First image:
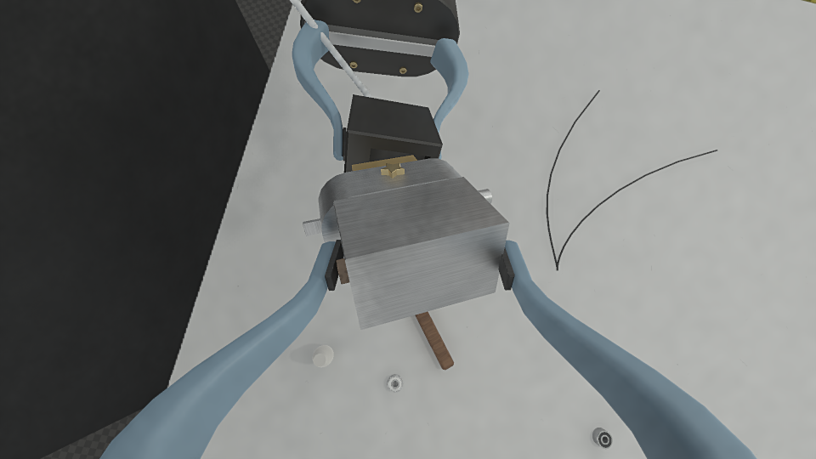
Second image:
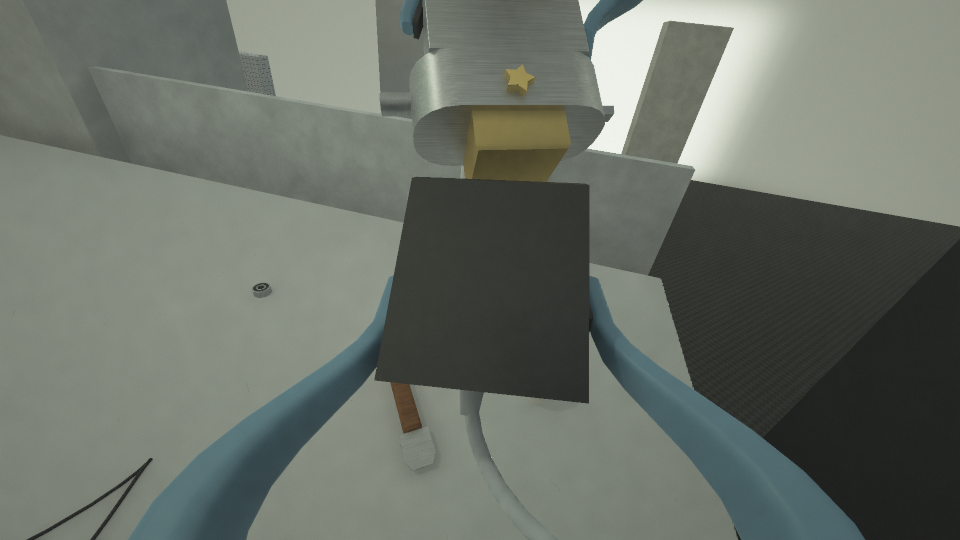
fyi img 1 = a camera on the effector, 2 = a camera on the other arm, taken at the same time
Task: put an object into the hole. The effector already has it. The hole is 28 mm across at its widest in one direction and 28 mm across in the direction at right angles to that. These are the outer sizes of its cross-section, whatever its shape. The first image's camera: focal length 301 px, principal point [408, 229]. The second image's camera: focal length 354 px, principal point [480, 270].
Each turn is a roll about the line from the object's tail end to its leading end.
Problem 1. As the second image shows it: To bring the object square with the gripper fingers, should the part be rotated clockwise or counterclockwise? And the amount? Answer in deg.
counterclockwise, 1°
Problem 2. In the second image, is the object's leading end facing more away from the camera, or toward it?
toward
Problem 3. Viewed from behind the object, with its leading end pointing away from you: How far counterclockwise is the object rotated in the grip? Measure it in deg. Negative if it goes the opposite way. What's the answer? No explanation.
1
